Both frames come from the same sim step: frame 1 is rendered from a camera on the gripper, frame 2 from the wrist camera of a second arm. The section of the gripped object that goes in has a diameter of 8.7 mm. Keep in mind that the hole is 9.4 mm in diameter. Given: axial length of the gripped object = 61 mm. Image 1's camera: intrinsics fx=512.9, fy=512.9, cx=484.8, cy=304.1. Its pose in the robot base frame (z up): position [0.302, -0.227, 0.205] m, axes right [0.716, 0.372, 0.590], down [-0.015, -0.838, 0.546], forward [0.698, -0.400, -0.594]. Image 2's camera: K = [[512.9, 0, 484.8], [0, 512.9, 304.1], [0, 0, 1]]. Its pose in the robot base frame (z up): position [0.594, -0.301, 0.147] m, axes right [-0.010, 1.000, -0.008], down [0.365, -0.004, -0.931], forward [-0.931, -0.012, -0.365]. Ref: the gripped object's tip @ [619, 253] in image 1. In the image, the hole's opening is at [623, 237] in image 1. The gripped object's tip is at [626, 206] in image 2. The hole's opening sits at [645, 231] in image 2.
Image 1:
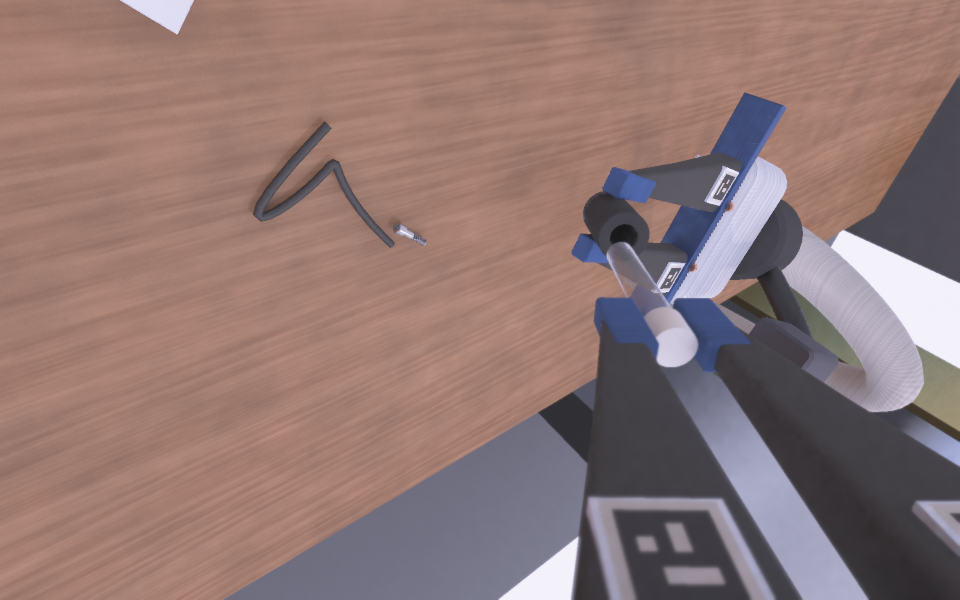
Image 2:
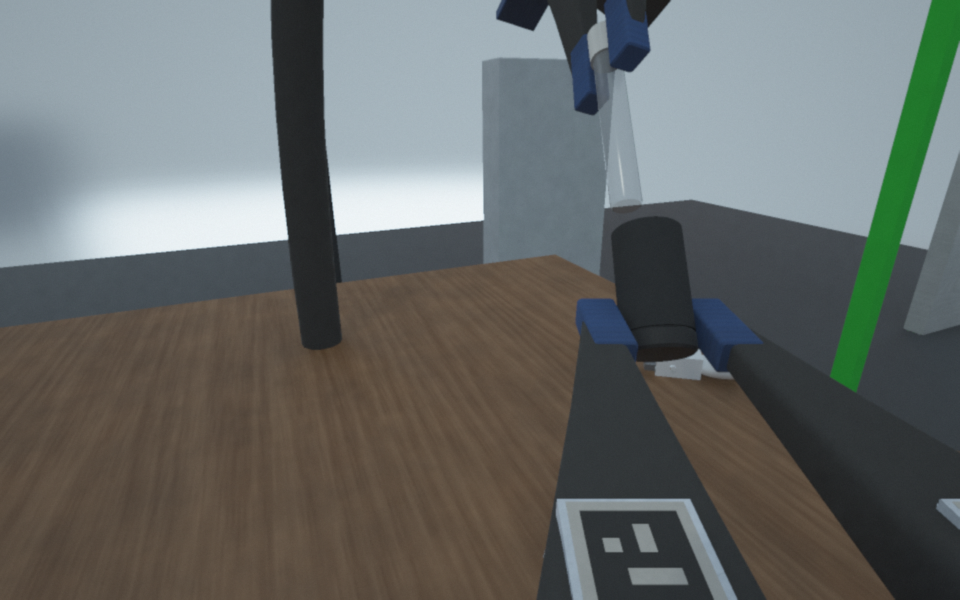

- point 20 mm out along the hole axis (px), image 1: [638, 257]
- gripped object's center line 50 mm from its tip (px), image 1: [661, 325]
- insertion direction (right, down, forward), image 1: [0.01, -0.43, 0.90]
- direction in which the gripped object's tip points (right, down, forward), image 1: [0.03, -0.44, 0.90]
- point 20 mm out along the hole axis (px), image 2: [638, 166]
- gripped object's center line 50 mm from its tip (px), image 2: [607, 61]
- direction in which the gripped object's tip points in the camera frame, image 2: [0.02, 0.94, -0.33]
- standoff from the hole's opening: 8.7 mm
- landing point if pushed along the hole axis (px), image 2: [629, 235]
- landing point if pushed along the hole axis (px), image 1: [613, 244]

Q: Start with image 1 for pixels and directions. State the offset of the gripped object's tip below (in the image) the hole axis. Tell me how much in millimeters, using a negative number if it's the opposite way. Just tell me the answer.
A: 2.7

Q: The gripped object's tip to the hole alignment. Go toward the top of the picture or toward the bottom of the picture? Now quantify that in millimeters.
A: up, 2.7 mm

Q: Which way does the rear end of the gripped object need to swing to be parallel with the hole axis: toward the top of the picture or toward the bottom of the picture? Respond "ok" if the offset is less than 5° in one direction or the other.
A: ok

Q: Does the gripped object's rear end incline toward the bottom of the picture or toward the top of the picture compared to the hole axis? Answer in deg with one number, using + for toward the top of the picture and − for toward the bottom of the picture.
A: -1

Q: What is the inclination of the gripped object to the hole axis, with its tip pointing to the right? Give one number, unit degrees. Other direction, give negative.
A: 1

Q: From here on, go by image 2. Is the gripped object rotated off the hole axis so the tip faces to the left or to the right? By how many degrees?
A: right, 1°

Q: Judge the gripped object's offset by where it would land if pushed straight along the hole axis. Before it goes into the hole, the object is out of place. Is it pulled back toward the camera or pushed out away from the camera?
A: Pushed out

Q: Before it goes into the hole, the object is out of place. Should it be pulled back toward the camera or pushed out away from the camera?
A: Pulled back
